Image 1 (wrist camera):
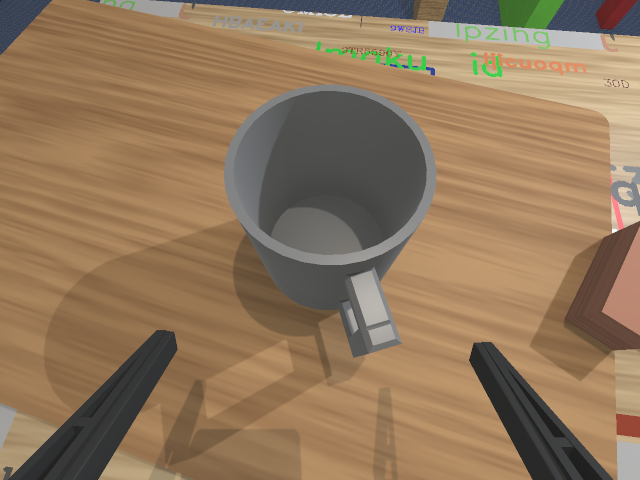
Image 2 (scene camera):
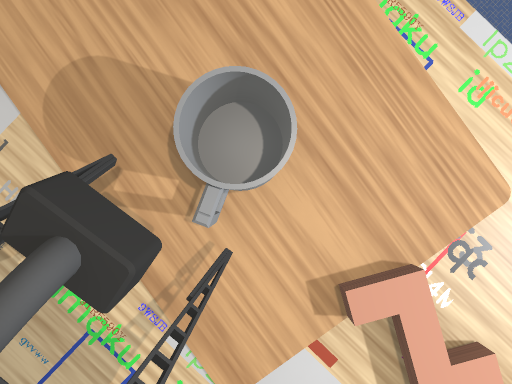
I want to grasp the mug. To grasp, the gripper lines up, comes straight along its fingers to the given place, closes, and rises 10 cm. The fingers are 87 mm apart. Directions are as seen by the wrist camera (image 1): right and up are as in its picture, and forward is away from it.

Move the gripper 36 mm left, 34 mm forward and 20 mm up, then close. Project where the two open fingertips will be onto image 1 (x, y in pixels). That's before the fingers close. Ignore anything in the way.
[125, 263] and [340, 270]

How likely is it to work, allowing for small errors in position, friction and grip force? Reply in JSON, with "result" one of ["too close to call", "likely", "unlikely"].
{"result": "unlikely"}

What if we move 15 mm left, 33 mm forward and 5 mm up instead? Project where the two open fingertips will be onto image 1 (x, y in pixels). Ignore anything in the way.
[176, 302] and [394, 310]

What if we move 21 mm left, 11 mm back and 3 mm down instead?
[77, 366] and [409, 379]

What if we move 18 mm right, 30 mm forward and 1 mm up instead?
[258, 313] and [481, 321]

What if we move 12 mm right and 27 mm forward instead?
[239, 318] and [467, 326]

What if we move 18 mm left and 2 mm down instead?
[118, 346] and [410, 357]

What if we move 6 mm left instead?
[155, 339] and [449, 350]
